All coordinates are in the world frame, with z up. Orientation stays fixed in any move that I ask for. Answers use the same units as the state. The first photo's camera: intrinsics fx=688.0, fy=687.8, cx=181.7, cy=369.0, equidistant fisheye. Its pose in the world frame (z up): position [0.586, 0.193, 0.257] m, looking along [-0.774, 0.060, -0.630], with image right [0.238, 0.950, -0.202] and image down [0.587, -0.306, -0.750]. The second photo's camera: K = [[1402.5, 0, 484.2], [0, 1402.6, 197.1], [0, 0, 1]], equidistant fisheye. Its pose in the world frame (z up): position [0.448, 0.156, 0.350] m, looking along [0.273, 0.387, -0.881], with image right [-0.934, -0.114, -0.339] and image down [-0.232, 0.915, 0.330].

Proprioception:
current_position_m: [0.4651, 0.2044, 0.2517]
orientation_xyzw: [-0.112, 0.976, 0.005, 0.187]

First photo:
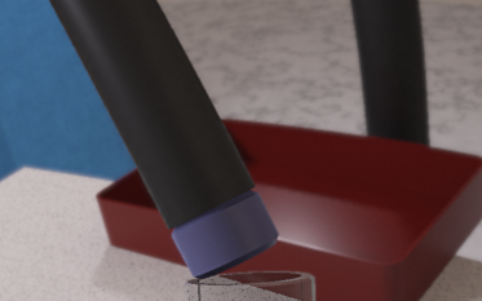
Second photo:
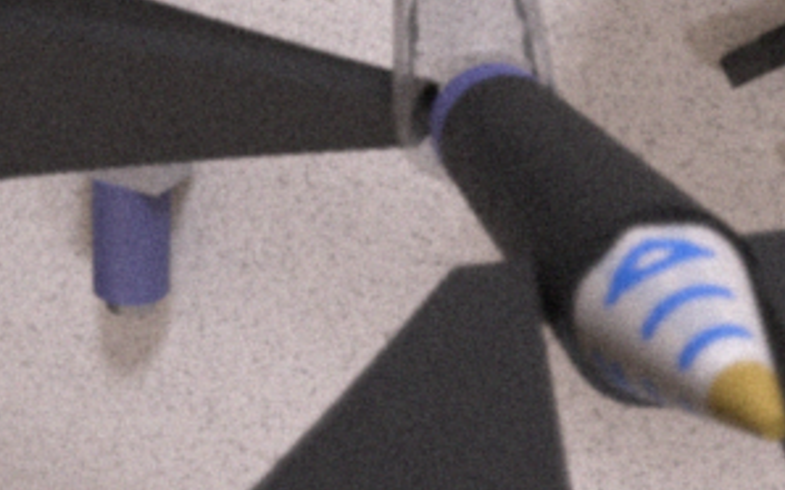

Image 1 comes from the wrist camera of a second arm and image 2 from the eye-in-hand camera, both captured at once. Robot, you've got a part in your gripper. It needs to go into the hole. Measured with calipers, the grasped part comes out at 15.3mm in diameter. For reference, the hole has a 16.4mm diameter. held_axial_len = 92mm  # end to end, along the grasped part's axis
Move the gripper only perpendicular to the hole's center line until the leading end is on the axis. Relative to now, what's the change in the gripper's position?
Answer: [0.0013, 0.0013, 0.0003]

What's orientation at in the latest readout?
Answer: [-0.112, 0.976, 0.005, 0.187]

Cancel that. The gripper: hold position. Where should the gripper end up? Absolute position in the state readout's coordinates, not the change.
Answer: [0.4651, 0.2044, 0.2517]
